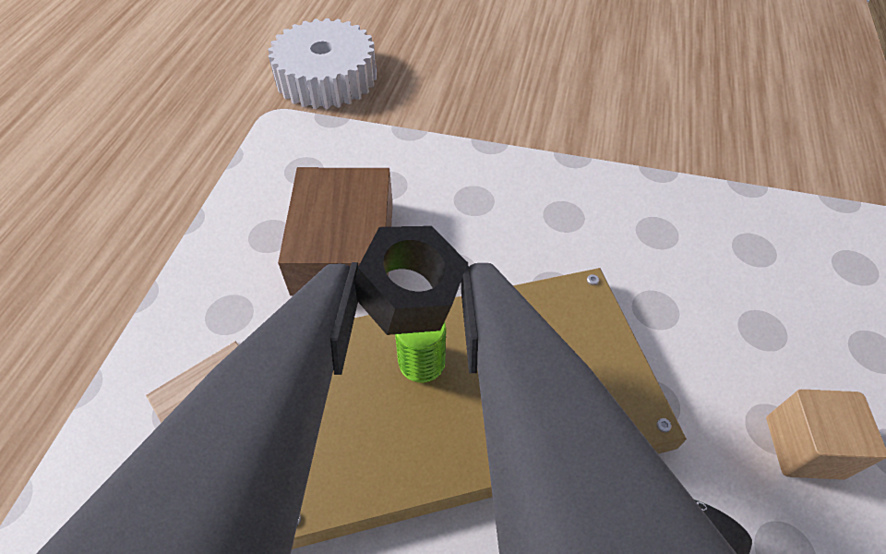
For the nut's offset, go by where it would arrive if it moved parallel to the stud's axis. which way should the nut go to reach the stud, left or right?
right

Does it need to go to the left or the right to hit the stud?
right

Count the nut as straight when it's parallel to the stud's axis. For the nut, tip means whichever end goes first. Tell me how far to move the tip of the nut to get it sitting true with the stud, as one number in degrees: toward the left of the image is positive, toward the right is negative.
-13°
